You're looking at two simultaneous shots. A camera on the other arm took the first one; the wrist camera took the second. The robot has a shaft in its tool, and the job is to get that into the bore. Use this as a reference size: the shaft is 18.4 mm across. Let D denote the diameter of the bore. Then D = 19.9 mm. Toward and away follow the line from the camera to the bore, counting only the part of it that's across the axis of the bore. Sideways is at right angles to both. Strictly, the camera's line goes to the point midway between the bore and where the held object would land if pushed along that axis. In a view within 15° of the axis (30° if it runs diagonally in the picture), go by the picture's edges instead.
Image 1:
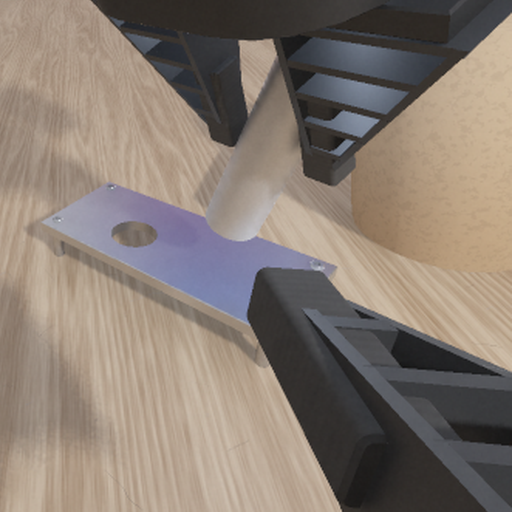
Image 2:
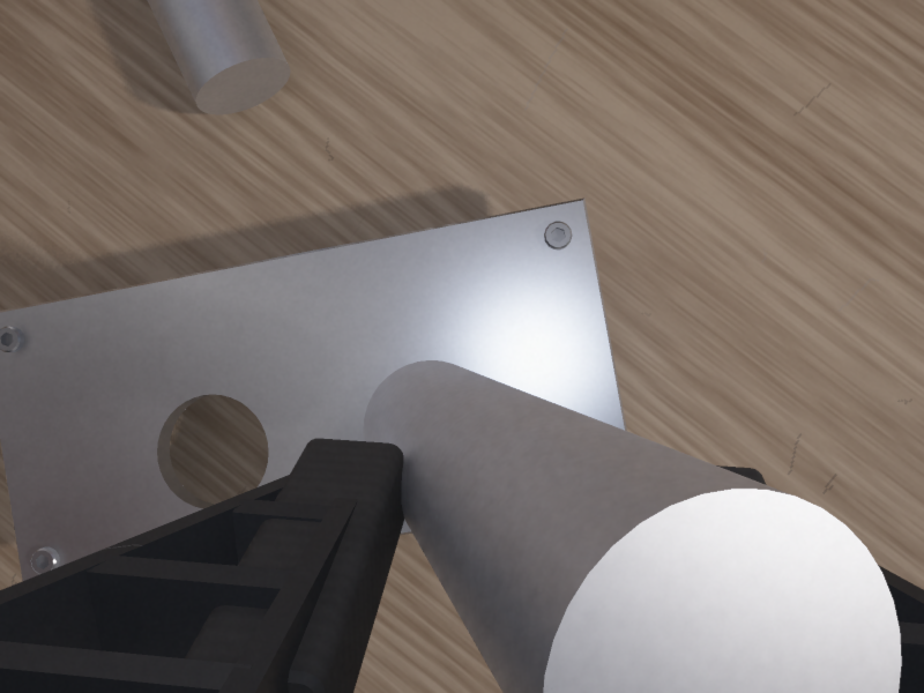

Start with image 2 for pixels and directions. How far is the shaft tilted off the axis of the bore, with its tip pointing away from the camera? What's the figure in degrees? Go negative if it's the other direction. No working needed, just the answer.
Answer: 15.7
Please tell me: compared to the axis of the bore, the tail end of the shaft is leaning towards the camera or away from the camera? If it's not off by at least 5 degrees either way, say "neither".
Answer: towards
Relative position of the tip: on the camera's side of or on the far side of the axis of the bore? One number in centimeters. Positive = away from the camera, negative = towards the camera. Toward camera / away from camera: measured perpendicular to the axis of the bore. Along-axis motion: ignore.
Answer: -4.1
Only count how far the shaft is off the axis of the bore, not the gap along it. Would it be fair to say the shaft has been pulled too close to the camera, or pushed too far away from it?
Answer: pulled
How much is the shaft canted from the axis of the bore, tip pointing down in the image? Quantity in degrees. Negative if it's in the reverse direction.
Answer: -10.4
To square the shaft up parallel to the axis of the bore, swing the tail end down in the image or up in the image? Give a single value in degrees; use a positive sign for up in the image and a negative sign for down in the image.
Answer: 10.4
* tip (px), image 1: (231,220)
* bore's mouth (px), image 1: (133,233)
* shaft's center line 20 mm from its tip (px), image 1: (252,181)
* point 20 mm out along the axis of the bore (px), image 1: (135,193)
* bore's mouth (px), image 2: (212,452)
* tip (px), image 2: (430,427)
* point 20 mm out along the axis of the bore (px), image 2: (157,468)
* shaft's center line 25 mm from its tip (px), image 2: (474,464)
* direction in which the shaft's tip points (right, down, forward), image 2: [-0.23, -0.06, 0.97]
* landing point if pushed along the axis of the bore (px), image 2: (449,414)
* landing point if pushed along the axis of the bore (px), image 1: (224,274)
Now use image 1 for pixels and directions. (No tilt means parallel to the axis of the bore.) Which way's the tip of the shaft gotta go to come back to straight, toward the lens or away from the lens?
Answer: Toward
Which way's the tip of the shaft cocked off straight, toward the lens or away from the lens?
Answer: Away
